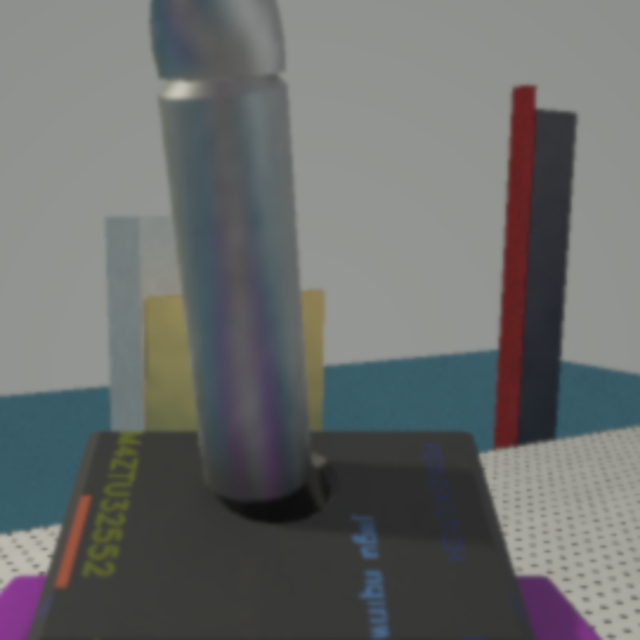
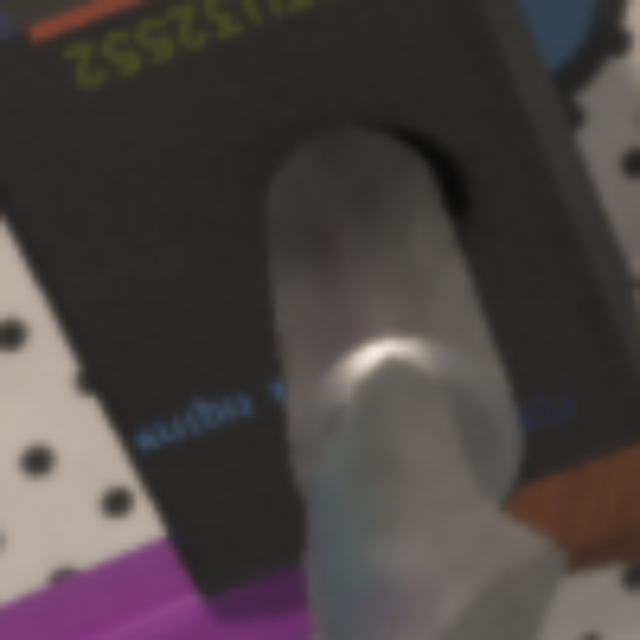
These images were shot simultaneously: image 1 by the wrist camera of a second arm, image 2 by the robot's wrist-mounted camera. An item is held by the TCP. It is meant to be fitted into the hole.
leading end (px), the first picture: (258,480)
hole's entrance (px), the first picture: (276,482)
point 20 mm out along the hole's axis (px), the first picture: (275,328)
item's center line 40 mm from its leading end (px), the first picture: (224,110)
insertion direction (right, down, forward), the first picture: [0.00, 0.84, 0.54]
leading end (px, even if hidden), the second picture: (352,208)
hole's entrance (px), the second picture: (380,219)
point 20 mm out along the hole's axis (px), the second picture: (373,353)
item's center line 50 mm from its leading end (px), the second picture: (422,513)
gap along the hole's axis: 1.3 mm
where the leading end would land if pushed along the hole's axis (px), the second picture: (353,201)
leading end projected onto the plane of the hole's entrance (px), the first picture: (258,489)

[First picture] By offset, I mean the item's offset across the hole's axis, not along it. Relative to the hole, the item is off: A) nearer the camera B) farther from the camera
A

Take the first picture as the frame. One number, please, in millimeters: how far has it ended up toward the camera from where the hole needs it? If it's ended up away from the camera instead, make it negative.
+1.2 mm

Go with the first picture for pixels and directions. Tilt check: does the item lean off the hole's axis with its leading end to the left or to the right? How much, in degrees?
right, 3.8°

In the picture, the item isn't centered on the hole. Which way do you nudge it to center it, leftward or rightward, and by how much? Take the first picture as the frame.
Rightward, 2.0 mm

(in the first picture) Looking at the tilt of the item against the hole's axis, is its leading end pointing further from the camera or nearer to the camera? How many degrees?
nearer, 7.9°

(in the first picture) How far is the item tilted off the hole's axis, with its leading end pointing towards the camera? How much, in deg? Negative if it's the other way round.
7.9

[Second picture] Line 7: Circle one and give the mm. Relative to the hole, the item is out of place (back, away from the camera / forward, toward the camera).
Forward, toward the camera, 1.2 mm

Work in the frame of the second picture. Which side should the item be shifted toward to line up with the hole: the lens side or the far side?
the far side
